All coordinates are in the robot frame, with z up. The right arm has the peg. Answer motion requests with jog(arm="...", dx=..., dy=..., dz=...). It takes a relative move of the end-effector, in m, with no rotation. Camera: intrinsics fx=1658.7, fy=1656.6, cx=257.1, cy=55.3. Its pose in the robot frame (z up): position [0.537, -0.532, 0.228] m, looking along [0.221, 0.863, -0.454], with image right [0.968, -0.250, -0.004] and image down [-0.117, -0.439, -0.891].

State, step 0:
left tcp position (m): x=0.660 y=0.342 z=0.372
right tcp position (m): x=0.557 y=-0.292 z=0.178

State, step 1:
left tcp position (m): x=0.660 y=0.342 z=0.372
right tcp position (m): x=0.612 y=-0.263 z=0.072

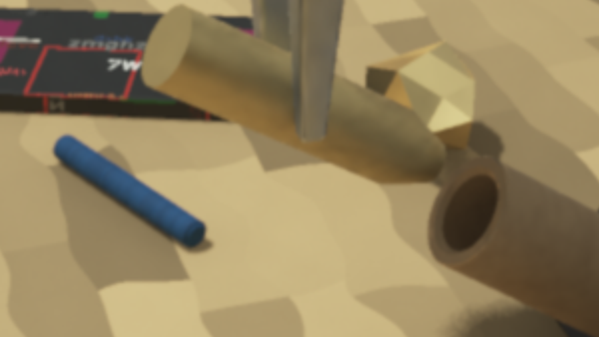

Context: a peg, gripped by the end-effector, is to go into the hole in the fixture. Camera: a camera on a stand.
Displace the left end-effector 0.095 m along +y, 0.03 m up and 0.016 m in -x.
jog(arm="left", dx=-0.016, dy=0.095, dz=0.030)

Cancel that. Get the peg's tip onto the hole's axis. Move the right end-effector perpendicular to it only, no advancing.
jog(arm="right", dx=-0.003, dy=-0.003, dz=-0.004)
